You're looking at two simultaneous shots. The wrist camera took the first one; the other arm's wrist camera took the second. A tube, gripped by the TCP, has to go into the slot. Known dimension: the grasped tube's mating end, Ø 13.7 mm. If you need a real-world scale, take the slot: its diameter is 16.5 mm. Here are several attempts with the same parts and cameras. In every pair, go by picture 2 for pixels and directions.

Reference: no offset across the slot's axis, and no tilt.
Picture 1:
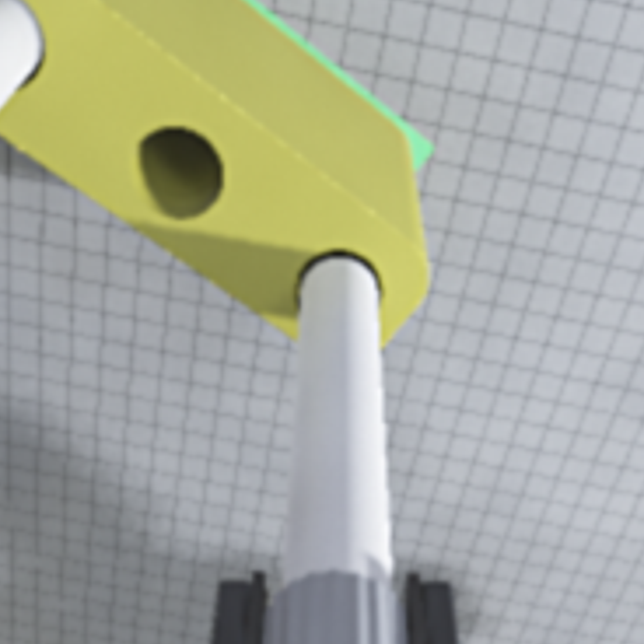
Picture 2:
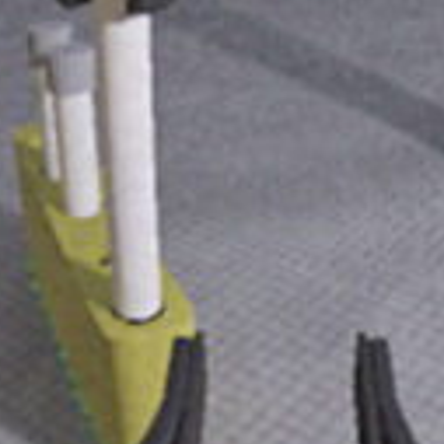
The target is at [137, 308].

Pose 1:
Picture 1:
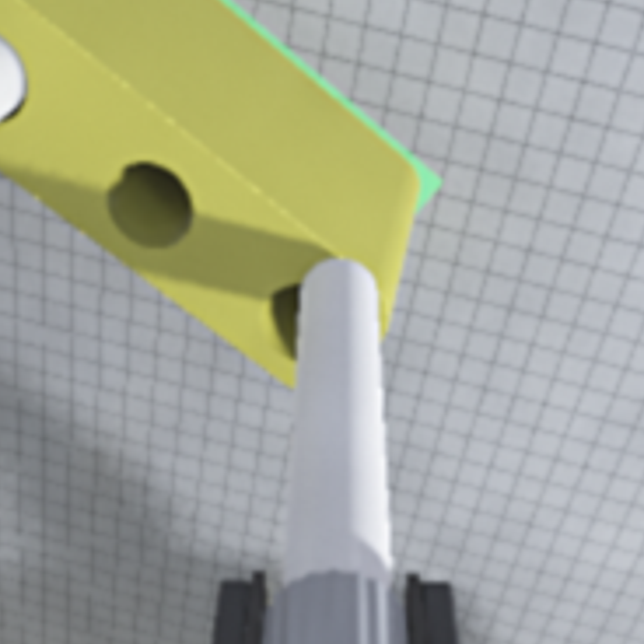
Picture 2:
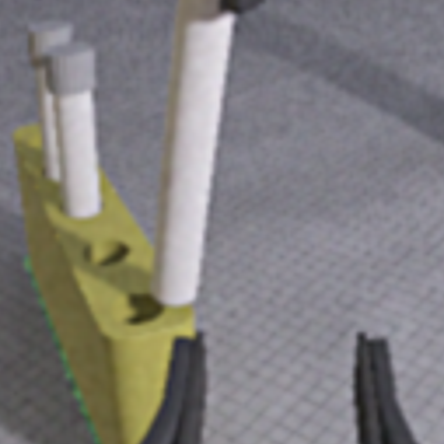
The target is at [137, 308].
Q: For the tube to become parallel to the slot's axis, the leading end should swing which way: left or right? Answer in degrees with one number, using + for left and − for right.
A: -6.3
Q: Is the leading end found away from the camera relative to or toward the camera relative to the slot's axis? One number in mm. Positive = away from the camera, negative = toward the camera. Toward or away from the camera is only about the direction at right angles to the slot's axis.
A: 3
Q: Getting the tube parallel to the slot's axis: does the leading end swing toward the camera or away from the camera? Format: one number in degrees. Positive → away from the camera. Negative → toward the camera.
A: -4.2
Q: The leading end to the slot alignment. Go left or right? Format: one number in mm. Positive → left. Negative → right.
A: 11
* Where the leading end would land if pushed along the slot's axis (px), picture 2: [173, 301]
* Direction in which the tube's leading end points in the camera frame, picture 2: [-0.16, 0.76, 0.63]

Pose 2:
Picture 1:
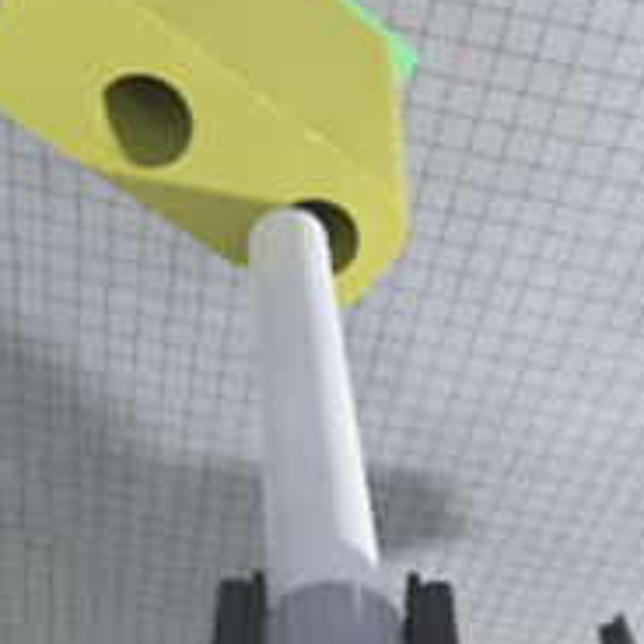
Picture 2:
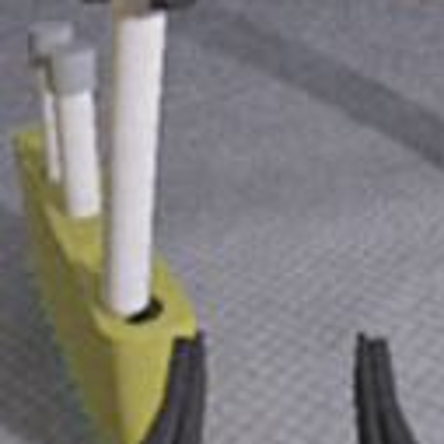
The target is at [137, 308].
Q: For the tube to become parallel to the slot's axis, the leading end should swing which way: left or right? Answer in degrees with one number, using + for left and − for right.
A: -5.2
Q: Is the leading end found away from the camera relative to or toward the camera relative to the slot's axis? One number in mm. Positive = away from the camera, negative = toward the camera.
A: 3
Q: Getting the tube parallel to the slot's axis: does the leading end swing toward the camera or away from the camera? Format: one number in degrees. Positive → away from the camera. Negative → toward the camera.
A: -1.7
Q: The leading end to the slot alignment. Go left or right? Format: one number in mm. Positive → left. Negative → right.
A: -4
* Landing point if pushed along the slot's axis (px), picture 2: [124, 303]
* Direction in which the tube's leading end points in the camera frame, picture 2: [-0.13, 0.79, 0.60]

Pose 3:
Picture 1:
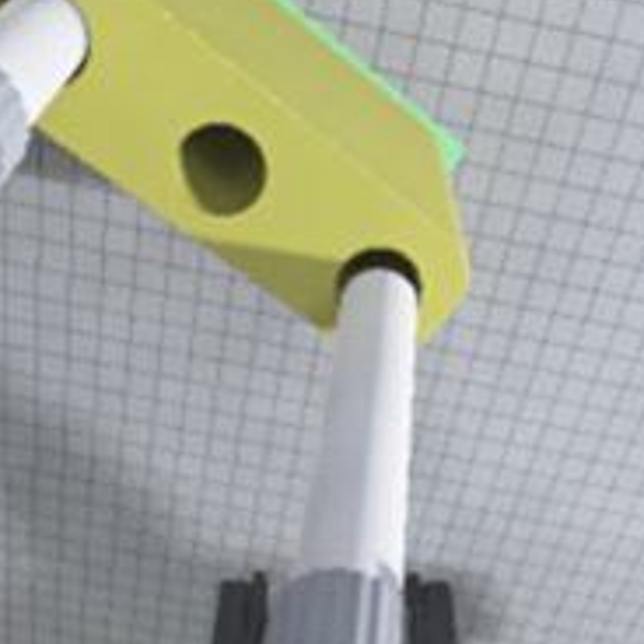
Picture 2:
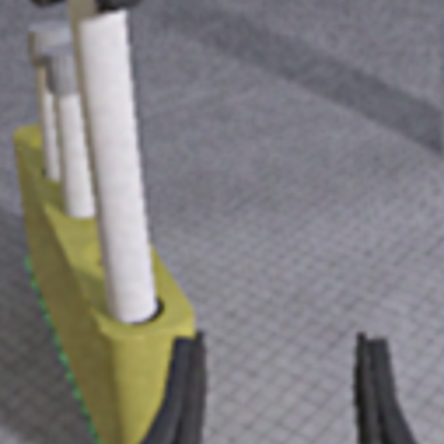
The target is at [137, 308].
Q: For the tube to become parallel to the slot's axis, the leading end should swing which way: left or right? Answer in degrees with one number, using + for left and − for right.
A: 2.9
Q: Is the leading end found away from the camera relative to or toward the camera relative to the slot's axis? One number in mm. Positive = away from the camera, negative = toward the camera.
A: -2
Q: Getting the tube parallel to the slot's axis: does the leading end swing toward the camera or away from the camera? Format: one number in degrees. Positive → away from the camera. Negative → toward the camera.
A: 3.0
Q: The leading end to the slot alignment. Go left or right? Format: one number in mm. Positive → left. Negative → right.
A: -2
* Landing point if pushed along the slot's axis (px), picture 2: [132, 312]
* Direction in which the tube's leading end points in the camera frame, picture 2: [0.02, 0.83, 0.56]

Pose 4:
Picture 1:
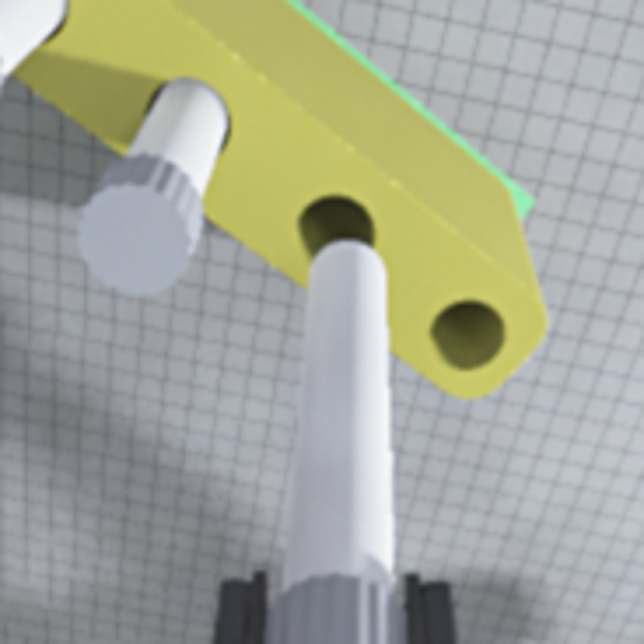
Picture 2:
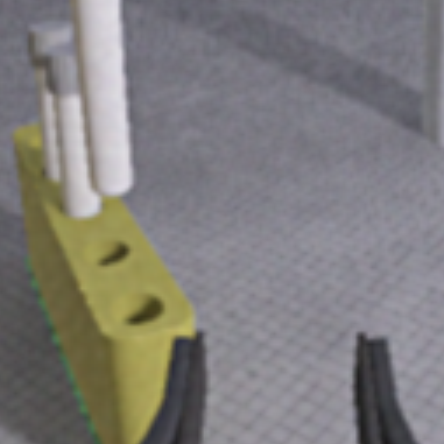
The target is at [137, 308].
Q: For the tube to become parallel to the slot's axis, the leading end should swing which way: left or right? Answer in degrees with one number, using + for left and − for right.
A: 1.4
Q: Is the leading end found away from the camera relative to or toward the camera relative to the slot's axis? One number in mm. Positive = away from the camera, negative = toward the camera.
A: 34
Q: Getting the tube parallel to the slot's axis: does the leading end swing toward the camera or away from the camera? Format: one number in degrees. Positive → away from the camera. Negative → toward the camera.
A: -2.3
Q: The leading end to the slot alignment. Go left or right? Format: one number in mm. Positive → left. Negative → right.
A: -5
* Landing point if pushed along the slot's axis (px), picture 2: [115, 251]
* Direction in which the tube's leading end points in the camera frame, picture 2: [-0.02, 0.78, 0.63]
